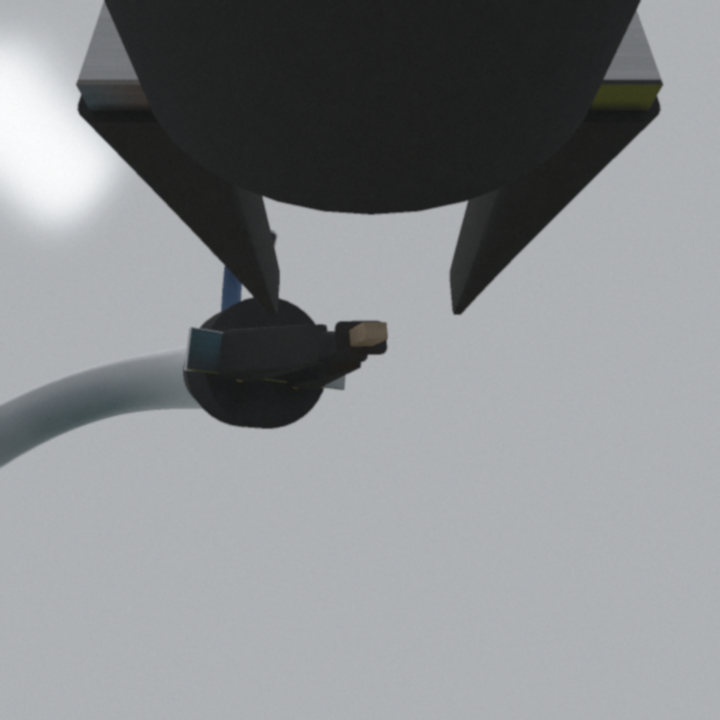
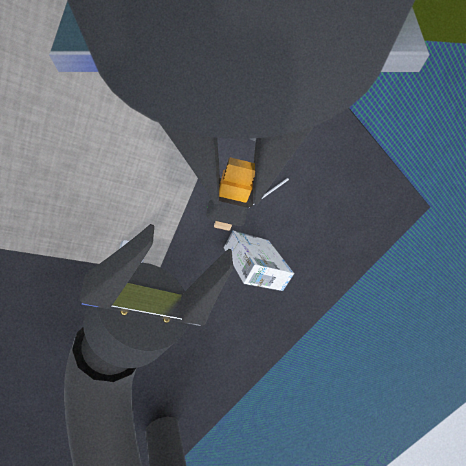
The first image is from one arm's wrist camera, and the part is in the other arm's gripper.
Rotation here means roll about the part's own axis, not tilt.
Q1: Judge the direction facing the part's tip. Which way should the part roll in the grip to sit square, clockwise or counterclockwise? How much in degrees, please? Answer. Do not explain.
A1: 9 degrees clockwise
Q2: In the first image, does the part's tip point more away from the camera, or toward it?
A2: toward
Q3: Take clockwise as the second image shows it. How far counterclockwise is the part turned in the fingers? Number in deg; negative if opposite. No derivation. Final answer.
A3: -9
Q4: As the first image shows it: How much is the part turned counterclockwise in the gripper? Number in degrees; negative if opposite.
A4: 9
